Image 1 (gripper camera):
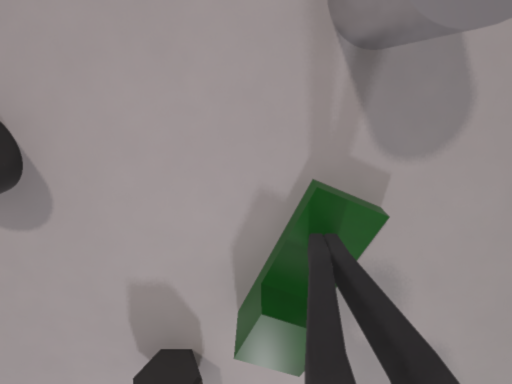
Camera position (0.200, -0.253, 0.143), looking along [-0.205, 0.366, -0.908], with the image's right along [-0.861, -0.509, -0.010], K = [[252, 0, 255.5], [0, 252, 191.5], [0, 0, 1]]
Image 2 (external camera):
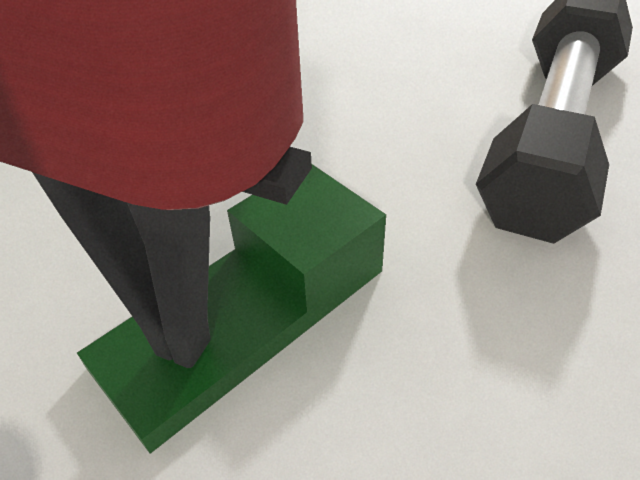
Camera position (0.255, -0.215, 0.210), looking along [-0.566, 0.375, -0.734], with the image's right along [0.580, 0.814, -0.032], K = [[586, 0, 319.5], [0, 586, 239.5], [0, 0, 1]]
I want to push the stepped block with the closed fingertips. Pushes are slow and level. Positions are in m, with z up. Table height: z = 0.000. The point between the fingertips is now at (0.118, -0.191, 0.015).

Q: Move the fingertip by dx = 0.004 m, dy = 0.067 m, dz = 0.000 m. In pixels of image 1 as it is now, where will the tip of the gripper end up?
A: (260, 307)

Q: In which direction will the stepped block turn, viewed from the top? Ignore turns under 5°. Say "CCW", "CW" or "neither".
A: CCW
